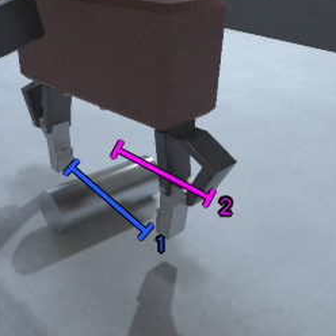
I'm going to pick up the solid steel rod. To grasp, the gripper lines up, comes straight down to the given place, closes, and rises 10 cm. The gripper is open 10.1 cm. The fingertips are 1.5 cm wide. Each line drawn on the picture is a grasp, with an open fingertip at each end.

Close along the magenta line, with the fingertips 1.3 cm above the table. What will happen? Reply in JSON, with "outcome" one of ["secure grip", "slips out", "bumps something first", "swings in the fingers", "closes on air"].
{"outcome": "closes on air"}
